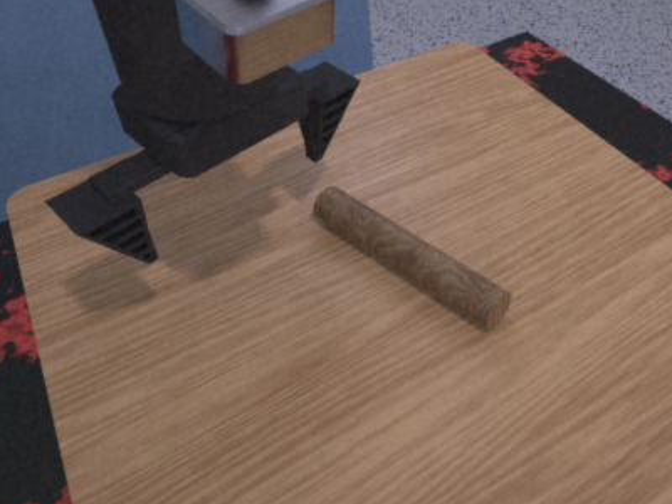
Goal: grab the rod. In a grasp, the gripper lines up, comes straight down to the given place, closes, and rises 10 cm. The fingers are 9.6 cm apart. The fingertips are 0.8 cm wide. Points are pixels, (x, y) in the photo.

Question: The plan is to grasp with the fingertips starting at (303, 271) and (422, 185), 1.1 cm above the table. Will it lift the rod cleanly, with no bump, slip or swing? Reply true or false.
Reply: true
